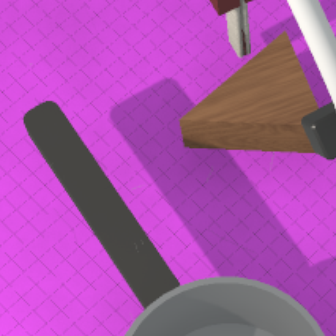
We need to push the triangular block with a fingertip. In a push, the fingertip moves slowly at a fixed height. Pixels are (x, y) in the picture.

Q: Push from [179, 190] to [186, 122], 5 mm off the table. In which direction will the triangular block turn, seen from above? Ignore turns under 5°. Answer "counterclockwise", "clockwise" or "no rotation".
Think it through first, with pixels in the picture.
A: In the picture, it goes mostly up.
The center of mass is at [264, 105]. Projected to the push's height, it's at [265, 116].
The push's line passes left of the center of mass.
Pushing up, left of the center of mass, turns it clockwise.
Answer: clockwise
